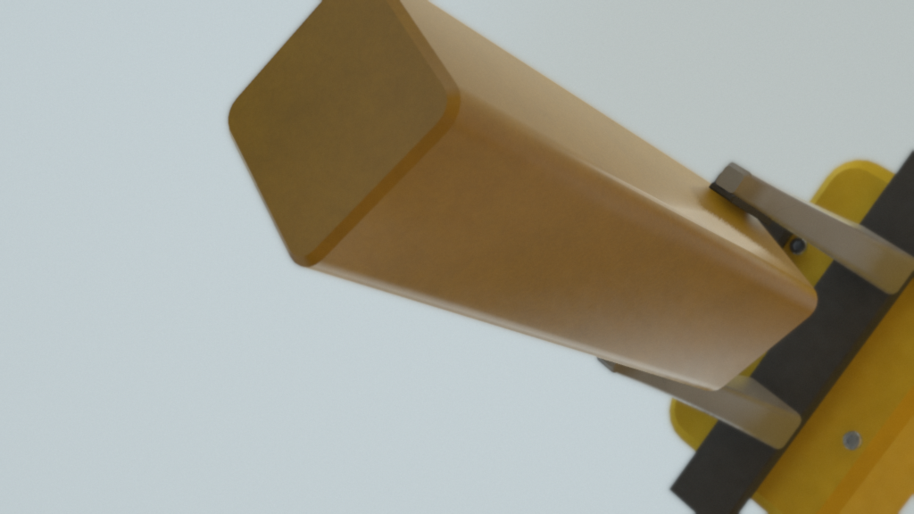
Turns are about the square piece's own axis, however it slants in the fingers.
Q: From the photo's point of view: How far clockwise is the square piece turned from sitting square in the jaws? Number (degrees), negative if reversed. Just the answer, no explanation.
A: 16

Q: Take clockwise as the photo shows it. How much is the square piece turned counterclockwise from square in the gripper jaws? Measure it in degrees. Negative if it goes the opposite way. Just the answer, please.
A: -16

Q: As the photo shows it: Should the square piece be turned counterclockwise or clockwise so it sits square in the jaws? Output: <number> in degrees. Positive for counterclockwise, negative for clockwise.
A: 16
